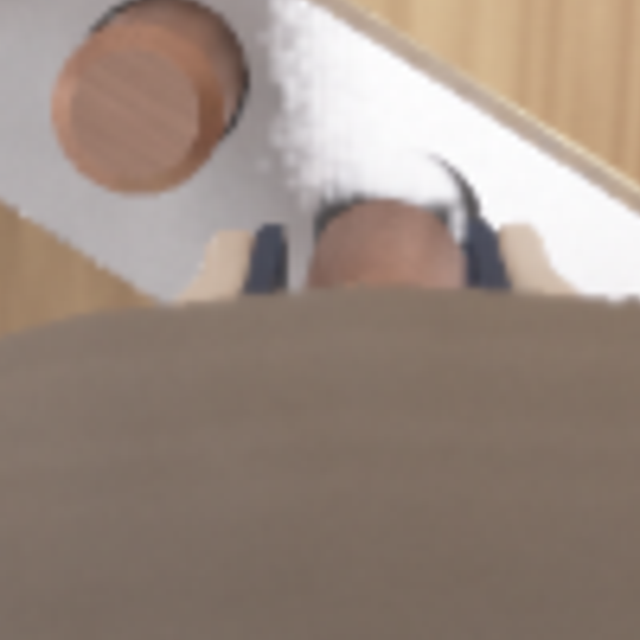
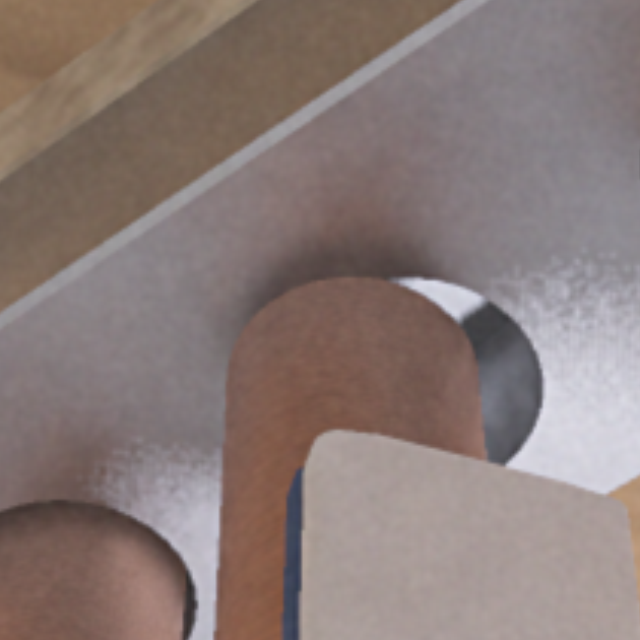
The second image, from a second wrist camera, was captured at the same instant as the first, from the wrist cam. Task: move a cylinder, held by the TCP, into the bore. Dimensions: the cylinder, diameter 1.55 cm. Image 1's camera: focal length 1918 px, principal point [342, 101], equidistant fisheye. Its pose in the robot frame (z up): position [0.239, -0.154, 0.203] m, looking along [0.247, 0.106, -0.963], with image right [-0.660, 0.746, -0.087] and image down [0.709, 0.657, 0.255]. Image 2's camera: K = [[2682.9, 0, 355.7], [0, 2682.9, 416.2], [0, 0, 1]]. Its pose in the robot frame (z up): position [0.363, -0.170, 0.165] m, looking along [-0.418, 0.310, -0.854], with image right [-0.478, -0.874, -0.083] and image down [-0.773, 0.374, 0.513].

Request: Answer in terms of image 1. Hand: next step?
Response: Tilt the cylinder's back end 2° right, pivoting on its leading end. Shift the cylinder 1.2 mm right and 4.0 mm up in the image. Then guide it straight in.
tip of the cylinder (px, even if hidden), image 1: [387, 270]
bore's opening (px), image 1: [399, 231]
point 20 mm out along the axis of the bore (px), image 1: [403, 277]
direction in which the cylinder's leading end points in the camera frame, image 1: [0.05, -0.14, 0.99]
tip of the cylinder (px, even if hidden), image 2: [352, 365]
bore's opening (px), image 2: [405, 393]
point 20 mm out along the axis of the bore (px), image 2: [410, 603]
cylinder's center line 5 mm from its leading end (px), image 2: [353, 411]
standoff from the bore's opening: 0.4 mm
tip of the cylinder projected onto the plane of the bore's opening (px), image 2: [352, 361]
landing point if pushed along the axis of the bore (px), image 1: [387, 269]
